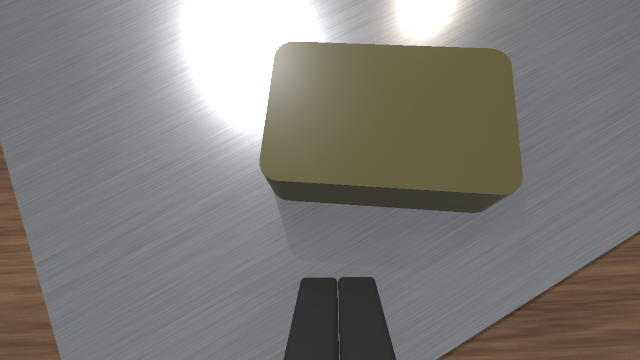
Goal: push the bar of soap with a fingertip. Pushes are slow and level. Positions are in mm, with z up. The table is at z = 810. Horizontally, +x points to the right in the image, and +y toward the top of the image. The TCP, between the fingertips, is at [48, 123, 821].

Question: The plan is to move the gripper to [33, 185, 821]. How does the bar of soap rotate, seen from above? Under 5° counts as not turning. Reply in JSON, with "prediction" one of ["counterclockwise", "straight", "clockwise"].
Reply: {"prediction": "clockwise"}
